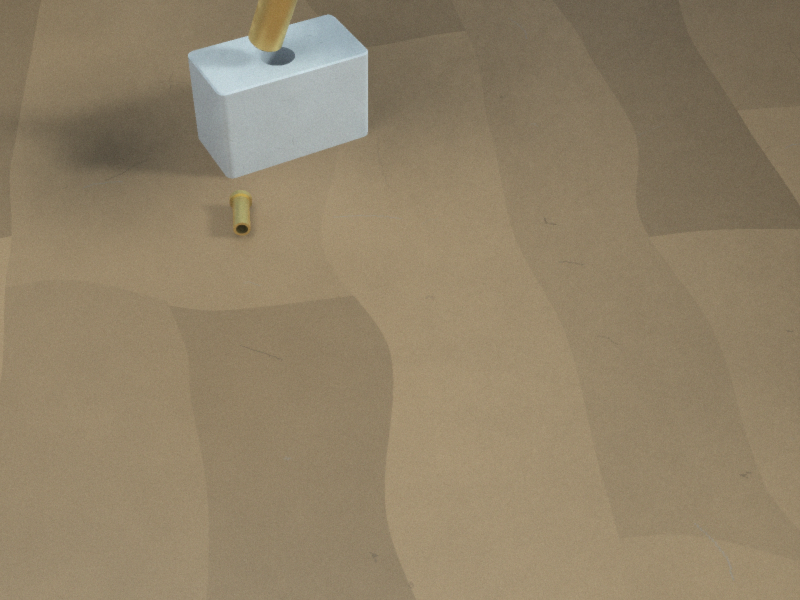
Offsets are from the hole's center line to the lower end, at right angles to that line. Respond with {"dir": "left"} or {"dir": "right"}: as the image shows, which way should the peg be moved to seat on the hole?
{"dir": "right"}

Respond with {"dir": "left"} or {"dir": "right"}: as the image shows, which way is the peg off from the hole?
{"dir": "left"}

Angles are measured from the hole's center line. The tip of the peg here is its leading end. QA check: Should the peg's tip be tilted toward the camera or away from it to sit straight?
The tip should be tilted 8° toward the camera.

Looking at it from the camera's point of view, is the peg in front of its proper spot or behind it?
front

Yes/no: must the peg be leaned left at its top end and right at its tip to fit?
yes

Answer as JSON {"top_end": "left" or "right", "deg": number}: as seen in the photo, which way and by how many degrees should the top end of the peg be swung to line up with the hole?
{"top_end": "left", "deg": 17}
